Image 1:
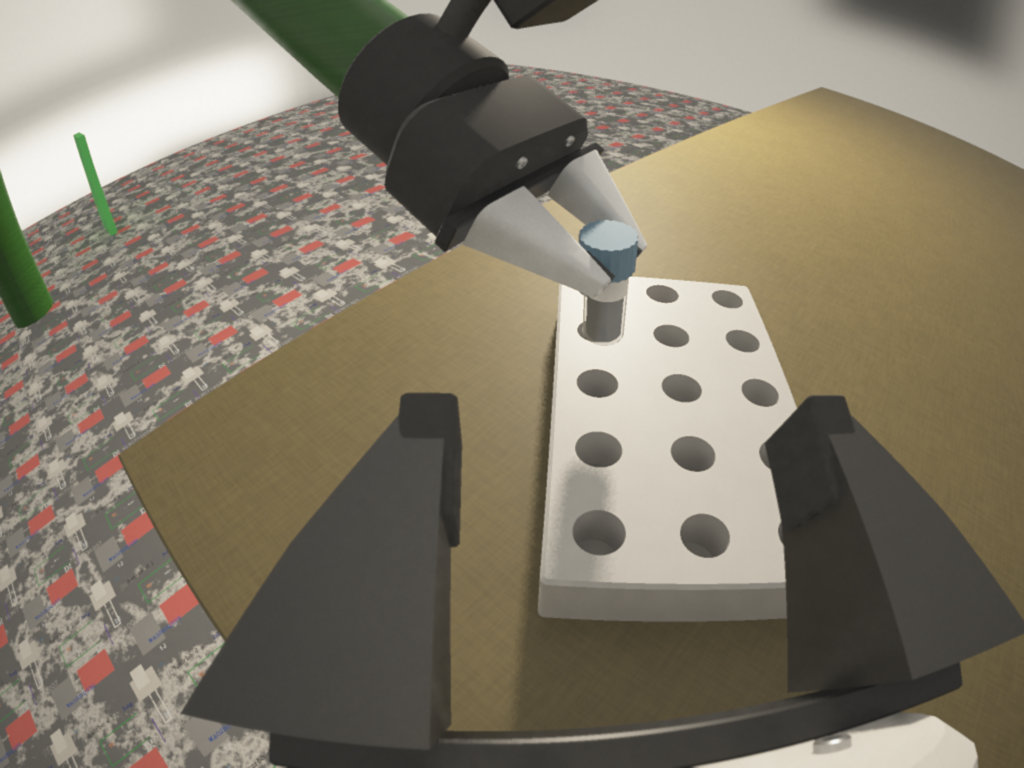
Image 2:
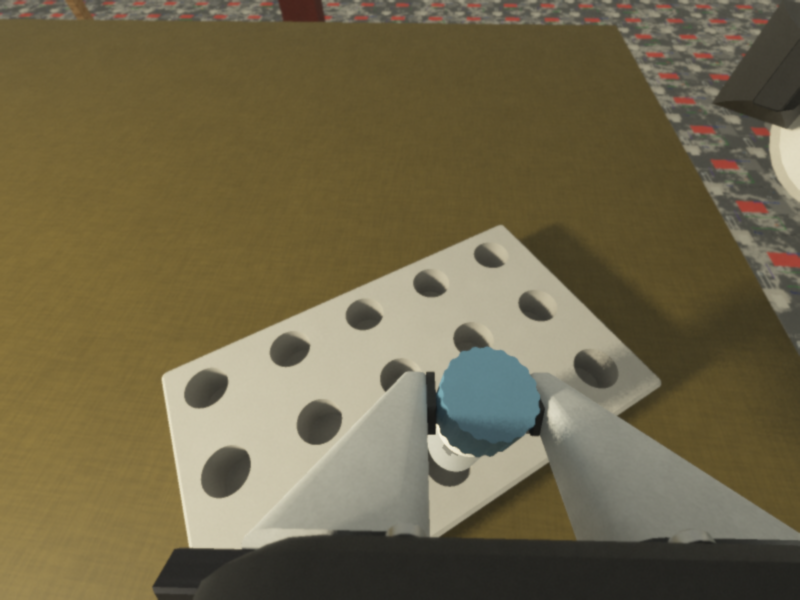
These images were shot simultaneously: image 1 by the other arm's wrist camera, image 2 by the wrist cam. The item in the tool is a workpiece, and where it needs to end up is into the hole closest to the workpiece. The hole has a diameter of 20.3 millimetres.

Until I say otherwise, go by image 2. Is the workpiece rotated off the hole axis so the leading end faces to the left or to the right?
left
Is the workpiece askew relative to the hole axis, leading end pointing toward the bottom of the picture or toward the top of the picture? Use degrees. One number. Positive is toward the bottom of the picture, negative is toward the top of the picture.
0
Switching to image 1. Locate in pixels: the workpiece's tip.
(603,333)
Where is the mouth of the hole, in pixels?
(597,383)
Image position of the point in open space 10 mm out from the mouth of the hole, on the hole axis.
(599,367)
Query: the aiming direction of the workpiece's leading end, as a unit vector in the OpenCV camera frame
[0.07, 0.68, 0.73]
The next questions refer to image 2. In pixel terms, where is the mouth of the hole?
(448,459)
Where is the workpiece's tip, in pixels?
(453,443)
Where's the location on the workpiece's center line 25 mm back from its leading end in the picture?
(468,422)
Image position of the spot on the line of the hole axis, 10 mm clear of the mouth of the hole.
(450,454)
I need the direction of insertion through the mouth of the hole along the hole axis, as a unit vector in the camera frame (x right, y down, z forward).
[0.03, 0.57, 0.82]
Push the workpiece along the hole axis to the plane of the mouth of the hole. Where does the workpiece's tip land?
(447,459)
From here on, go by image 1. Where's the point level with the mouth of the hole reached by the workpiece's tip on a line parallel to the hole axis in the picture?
(597,382)
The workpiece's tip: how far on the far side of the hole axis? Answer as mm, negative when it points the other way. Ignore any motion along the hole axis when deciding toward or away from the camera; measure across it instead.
0
